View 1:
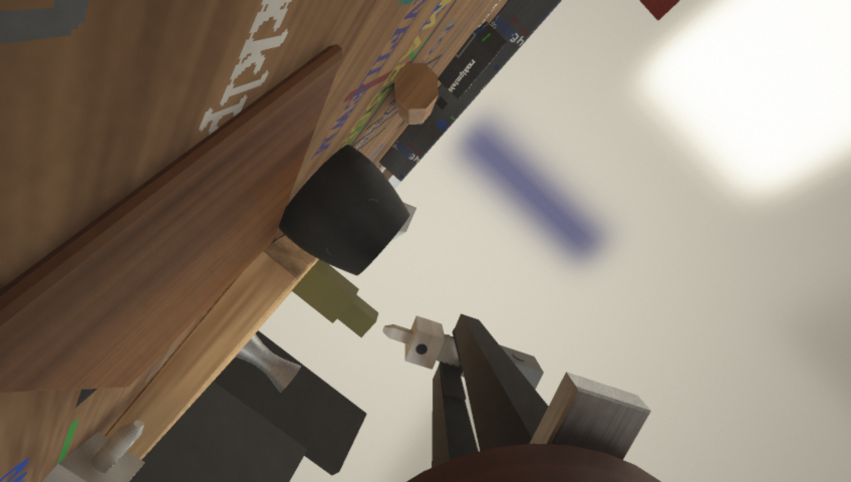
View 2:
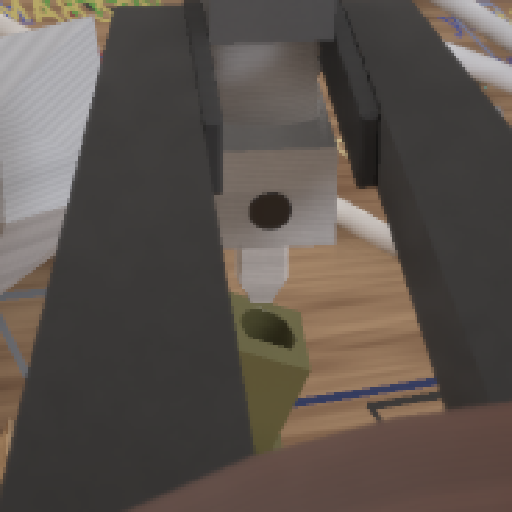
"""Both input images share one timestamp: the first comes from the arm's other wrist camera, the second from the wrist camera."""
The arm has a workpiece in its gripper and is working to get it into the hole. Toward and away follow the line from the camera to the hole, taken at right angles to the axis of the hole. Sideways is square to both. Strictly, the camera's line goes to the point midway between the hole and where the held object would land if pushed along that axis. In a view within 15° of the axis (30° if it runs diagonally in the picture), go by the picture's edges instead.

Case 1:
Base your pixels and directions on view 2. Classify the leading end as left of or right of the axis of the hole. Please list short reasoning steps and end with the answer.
Leading end at (260, 298), hole at (268, 329)
Gap along the axis ≈ 5.2 mm
Pushed straight in, it lands at (245, 332)
Its miss has a component of 20.0 px left
Scale that way ≈ 8.44 px/mm
Offset = 20.0 / 8.44 = 2.4 mm
Answer: Left
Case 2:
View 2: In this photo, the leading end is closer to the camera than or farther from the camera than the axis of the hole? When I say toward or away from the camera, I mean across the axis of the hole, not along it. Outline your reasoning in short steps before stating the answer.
View 2: leading end at (260, 298), hole at (268, 329)
View 1: leading end at (383, 328), hole at (370, 325)
Let g be the gap along the axis, d the offset away from view 2's camera, and s the offset to the right in view 2
s ≈ -2.4 mm
In view 2 it looks 2.6 mm out along the axis: 0.81 g + 0.58 d = 2.6
In view 1 it looks 5.6 mm out along the axis: 0.98 g - 0.18 d = 5.6
Solving: g = 5.2 mm, d = -2.8 mm
Answer: Closer
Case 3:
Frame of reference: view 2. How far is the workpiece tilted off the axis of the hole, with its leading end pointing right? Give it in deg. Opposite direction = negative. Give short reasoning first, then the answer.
Leading end at (260, 298)
30 mm back along its center line: (263, 76)
If it were straight, that would be at (356, 96)
The difference has a component of 92.2 px left
At about 8.8 px/mm, that's 92.2 / 8.8 = 10.5 mm
Its tail end leans asin(10.5 / 30) = 20° that way, so its leading end points right
Answer: 20
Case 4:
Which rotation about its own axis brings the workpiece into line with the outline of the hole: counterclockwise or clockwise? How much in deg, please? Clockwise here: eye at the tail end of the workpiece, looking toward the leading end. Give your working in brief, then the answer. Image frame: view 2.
Across its leading end, its midline runs from (249, 299) to (272, 298)
Matched to the hole, that would run from (249, 299) to (272, 298)
So it's rolled about 0°
Answer: 0 deg
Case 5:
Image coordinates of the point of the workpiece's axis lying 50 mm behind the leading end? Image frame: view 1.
(488, 362)
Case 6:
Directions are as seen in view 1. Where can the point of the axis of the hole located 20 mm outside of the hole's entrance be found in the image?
(404, 352)
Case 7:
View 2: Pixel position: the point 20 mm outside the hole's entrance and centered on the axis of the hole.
(330, 200)
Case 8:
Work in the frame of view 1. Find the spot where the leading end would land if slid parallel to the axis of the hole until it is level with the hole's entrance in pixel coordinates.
(374, 321)
